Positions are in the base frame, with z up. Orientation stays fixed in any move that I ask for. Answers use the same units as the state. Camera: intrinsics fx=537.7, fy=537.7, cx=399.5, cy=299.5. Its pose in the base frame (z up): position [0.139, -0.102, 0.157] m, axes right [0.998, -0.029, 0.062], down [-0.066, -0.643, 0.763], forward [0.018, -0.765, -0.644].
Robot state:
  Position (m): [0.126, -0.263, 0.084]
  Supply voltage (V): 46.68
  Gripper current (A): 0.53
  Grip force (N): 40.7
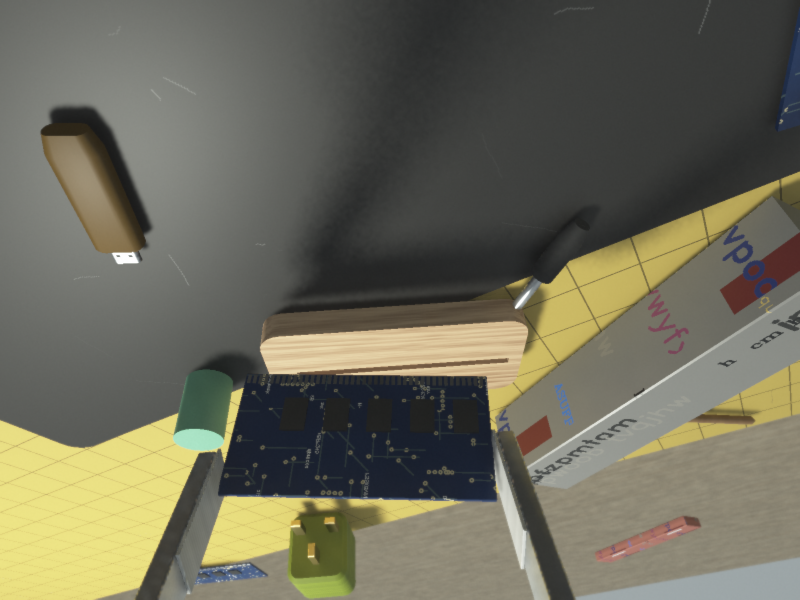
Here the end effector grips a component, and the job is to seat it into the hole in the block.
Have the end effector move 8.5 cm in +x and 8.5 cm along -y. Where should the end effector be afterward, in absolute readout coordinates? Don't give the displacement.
[0.211, -0.348, 0.084]
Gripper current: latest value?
0.53 A
